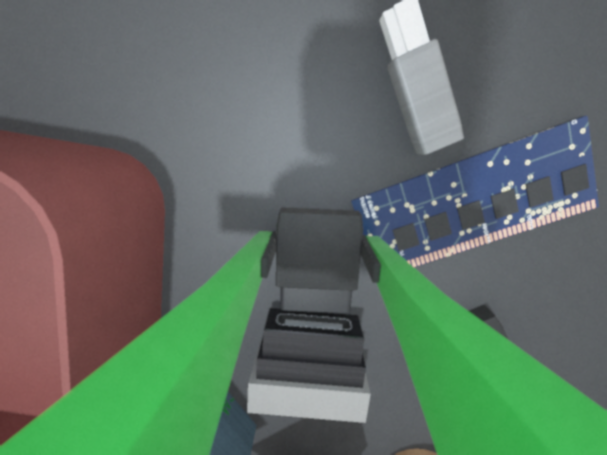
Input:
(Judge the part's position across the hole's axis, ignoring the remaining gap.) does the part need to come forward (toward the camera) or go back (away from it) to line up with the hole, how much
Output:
forward, 5 mm
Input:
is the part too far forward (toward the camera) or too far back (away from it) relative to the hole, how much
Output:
too far back, 5 mm
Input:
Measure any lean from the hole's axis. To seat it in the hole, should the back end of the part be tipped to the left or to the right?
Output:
right
